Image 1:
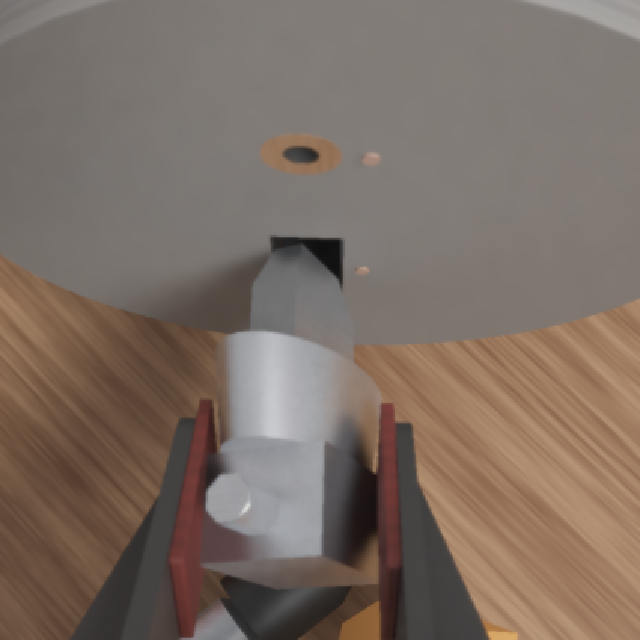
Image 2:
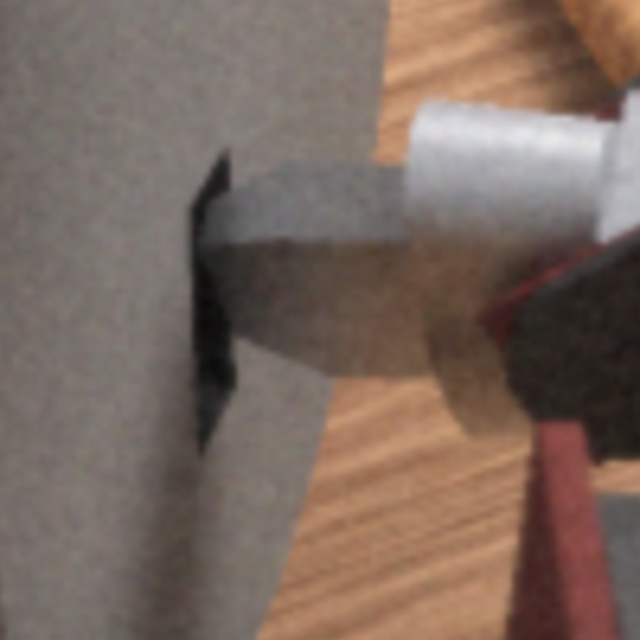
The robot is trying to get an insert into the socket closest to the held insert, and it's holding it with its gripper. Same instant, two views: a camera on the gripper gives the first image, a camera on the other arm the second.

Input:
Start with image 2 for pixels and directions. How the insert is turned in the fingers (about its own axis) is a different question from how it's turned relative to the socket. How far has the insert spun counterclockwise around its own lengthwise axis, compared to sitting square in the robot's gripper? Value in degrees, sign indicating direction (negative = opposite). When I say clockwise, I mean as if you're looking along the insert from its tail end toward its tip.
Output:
25

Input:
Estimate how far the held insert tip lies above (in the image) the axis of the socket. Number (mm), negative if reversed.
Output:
3

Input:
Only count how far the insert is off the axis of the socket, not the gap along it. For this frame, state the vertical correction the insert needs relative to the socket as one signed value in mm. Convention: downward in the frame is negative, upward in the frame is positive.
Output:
-3 mm

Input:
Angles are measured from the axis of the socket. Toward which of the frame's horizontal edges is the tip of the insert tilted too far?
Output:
Toward the bottom edge

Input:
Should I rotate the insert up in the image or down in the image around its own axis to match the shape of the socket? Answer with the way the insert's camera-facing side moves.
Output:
up

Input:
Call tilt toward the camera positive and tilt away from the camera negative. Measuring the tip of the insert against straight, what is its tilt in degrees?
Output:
-3°

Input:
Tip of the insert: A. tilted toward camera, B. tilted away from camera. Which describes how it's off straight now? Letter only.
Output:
B

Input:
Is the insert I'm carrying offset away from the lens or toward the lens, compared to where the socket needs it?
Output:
It's offset toward the lens.

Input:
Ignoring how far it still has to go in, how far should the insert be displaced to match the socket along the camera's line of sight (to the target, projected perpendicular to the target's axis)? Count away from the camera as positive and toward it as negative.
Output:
+2 mm
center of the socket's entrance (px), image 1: (308, 267)
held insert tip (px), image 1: (307, 264)
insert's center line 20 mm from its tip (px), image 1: (302, 394)
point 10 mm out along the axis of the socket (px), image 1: (305, 331)
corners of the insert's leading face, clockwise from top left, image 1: (275, 249), (301, 243), (337, 279), (312, 284)
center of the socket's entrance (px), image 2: (212, 303)
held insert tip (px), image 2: (222, 269)
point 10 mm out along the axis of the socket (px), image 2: (342, 320)
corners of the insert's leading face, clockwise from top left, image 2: (208, 200), (245, 289), (235, 336), (197, 248)
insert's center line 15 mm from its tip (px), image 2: (418, 274)
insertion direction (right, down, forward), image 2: [-0.95, -0.13, 0.30]
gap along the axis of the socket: 1 mm
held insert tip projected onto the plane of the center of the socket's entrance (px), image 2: (211, 268)
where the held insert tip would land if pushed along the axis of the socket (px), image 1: (307, 259)
